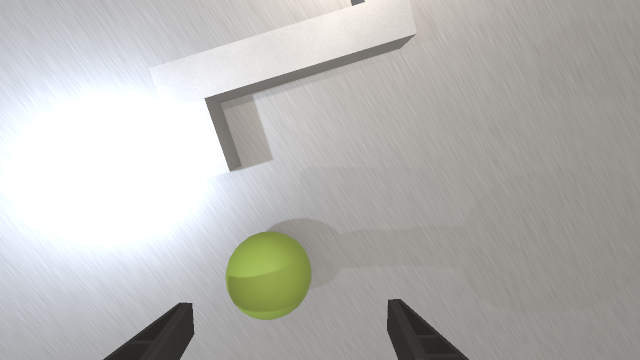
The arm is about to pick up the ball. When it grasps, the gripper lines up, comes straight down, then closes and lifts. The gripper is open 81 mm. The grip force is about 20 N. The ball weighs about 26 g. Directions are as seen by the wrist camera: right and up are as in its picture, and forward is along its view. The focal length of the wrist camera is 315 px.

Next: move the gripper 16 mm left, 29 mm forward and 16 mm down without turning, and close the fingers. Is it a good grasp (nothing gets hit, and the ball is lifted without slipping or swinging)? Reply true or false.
false

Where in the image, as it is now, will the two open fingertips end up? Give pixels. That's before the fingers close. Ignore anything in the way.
(185, 324) and (345, 321)

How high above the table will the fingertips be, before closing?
28 mm
